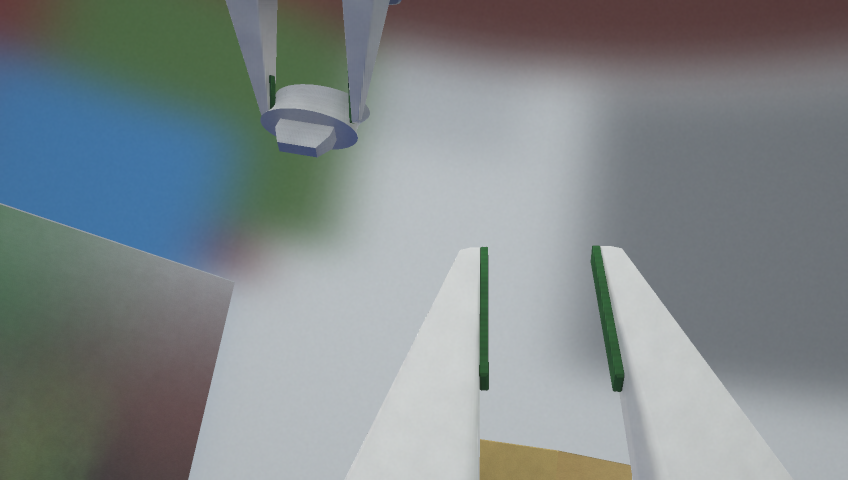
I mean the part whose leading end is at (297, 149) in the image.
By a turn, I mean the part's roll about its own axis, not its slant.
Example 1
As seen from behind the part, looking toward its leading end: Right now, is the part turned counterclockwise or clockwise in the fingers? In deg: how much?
16° counterclockwise

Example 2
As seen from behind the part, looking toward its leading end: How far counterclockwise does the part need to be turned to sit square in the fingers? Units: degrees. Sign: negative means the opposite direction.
-16

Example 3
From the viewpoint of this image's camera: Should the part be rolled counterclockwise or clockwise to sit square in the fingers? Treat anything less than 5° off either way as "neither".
counterclockwise

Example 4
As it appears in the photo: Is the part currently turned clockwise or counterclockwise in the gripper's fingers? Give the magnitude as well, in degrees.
16° clockwise
